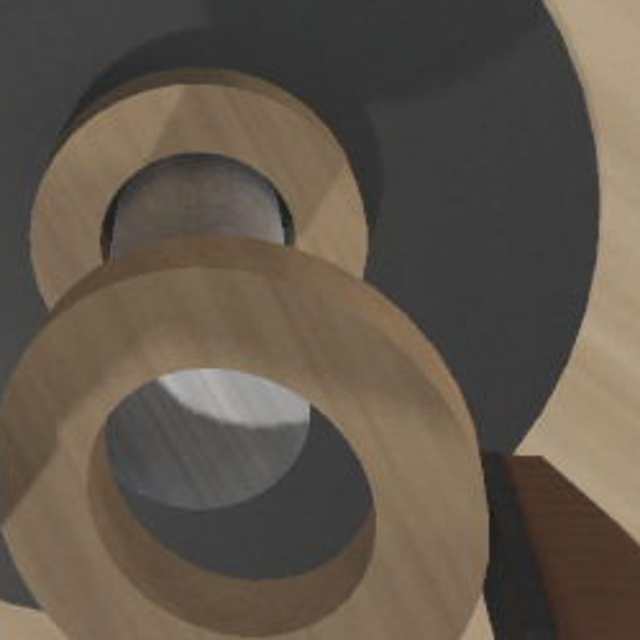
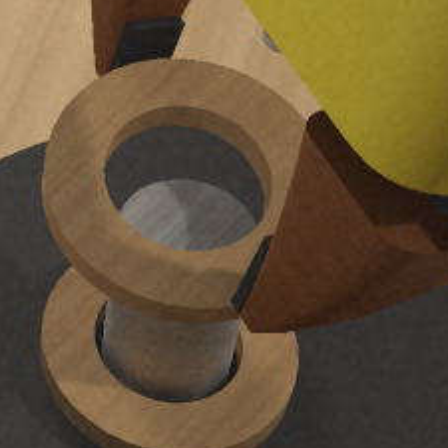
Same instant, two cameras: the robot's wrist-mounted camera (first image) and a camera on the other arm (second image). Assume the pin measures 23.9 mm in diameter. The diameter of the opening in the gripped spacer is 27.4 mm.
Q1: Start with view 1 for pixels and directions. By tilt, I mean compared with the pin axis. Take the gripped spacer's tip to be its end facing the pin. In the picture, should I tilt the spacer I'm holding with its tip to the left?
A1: Yes
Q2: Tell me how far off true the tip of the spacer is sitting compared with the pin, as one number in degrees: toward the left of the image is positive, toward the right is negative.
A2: -10°
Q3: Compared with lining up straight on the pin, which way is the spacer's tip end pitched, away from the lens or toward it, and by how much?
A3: Away from the lens, 3°
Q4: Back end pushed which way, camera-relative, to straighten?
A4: Away from the camera.
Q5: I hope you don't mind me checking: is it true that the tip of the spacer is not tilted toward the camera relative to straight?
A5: Yes
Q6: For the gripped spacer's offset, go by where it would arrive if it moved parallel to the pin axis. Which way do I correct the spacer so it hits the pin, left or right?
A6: left
